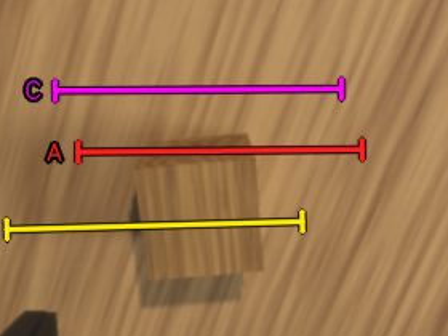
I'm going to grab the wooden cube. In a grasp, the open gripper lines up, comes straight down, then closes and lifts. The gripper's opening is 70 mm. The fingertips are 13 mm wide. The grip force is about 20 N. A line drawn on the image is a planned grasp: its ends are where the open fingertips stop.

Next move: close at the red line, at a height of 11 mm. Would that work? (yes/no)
yes
